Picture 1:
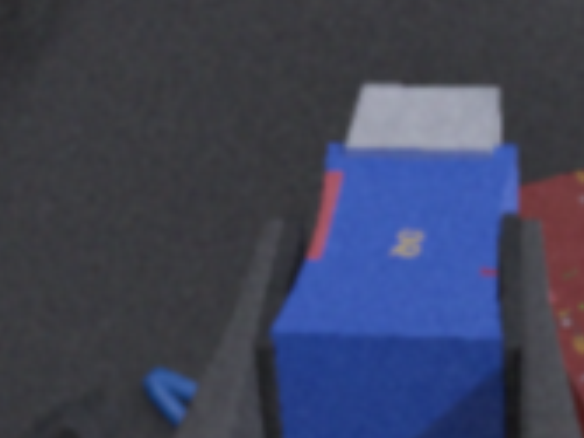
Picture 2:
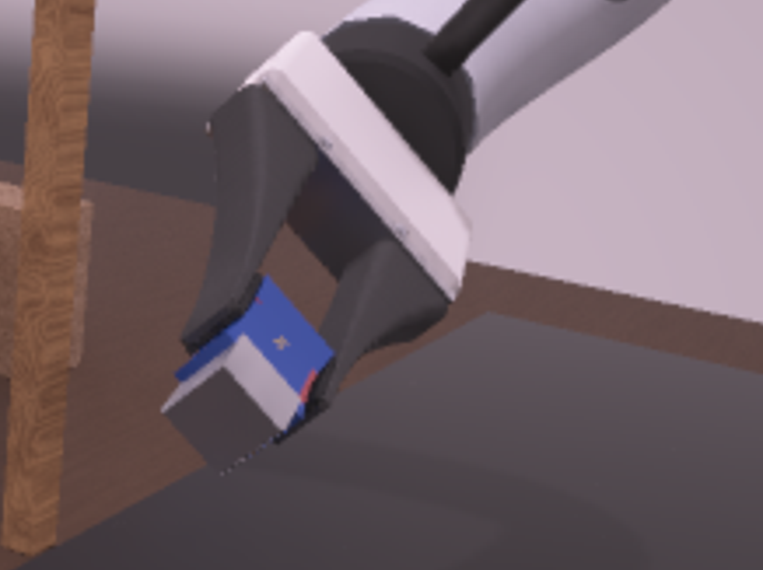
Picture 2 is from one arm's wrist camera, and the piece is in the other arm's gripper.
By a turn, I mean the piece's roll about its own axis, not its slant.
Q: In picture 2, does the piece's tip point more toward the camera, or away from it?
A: Toward
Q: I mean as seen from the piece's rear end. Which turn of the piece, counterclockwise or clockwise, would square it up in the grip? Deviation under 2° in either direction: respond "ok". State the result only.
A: ok
